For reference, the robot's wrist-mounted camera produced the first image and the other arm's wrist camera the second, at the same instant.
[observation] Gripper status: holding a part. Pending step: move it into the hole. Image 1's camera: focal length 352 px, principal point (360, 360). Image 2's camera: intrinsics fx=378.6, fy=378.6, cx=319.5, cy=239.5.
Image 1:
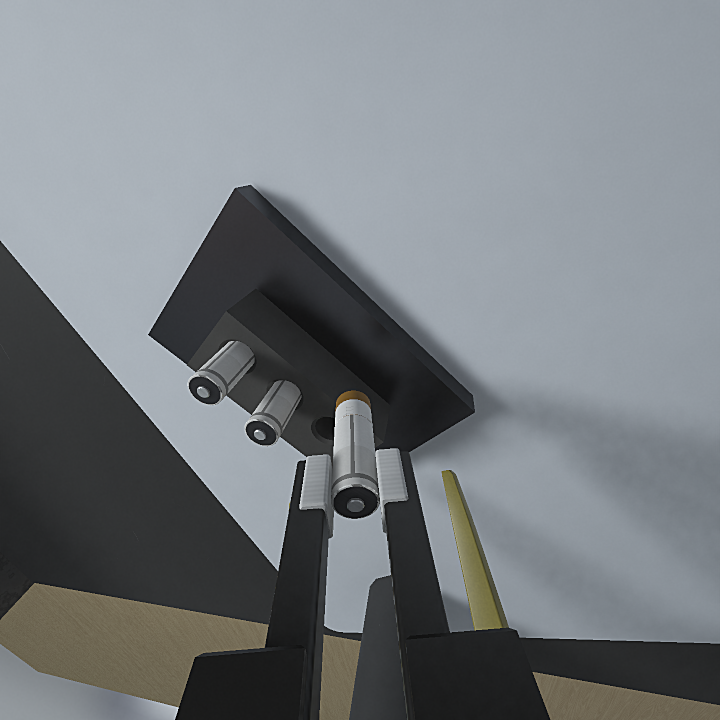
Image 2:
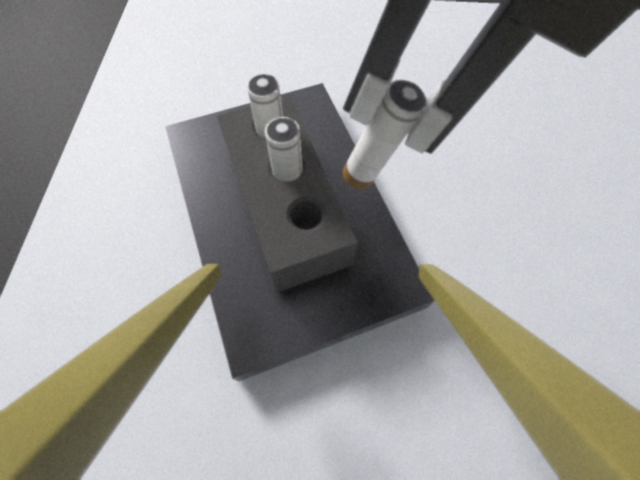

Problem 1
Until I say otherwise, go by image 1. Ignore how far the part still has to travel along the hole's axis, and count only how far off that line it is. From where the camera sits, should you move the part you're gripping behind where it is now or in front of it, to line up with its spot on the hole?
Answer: Behind
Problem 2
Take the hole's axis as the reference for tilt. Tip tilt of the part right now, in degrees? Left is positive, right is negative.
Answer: +11°
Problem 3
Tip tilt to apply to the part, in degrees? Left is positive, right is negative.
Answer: -11°
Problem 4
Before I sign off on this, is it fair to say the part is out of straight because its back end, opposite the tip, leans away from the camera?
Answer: No
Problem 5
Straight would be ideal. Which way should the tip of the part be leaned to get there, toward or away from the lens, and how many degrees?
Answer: Toward the lens, 8°
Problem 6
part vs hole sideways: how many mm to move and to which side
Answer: 5.9 mm, left
